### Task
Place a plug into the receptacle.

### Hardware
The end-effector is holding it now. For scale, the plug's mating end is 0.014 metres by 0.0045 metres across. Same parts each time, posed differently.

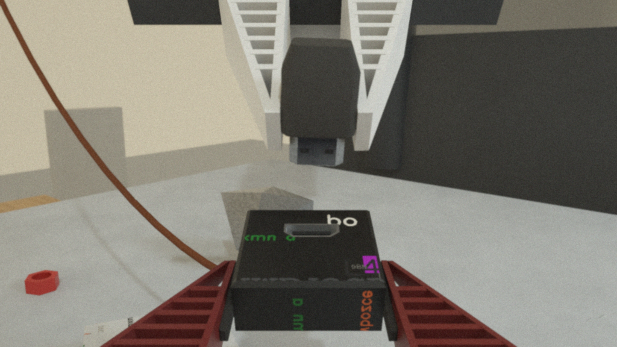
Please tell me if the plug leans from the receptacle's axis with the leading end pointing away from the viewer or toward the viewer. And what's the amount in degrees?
away, 2 degrees
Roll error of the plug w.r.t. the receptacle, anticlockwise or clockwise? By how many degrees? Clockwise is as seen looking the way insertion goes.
0 degrees
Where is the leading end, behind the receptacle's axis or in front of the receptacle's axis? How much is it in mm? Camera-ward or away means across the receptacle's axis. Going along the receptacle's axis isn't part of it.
in front, 1.3 mm

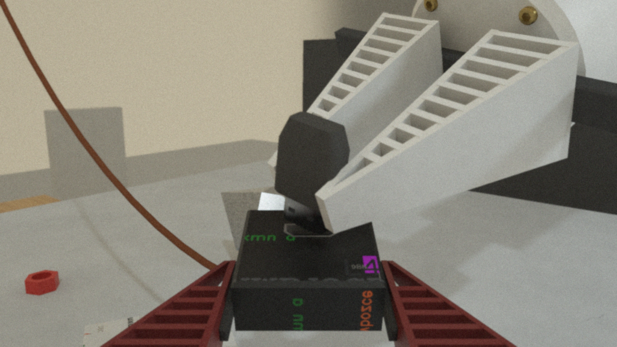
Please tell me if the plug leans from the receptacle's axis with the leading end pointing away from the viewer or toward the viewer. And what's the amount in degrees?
0 degrees
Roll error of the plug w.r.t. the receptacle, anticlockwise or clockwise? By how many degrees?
clockwise, 35 degrees
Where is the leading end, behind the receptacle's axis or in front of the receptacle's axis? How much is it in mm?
in front, 1.0 mm

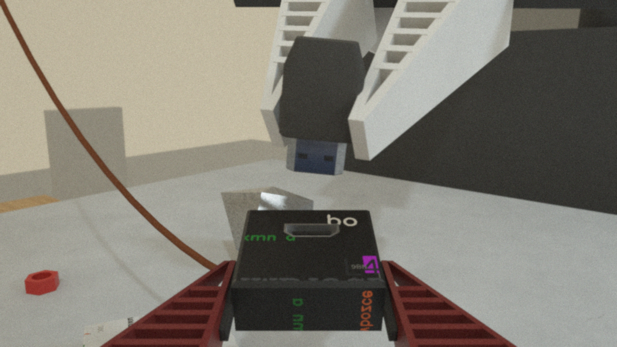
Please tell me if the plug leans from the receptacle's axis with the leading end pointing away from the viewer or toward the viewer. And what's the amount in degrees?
toward, 7 degrees
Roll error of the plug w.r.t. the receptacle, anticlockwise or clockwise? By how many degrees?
clockwise, 3 degrees
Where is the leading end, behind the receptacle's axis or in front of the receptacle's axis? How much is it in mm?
in front, 9.0 mm

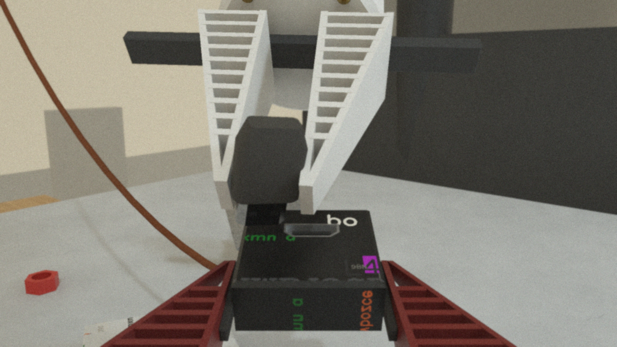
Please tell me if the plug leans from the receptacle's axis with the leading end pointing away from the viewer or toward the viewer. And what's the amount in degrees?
away, 2 degrees
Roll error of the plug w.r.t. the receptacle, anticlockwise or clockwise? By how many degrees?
anticlockwise, 18 degrees
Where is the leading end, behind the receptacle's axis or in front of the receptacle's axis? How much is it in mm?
behind, 1.4 mm
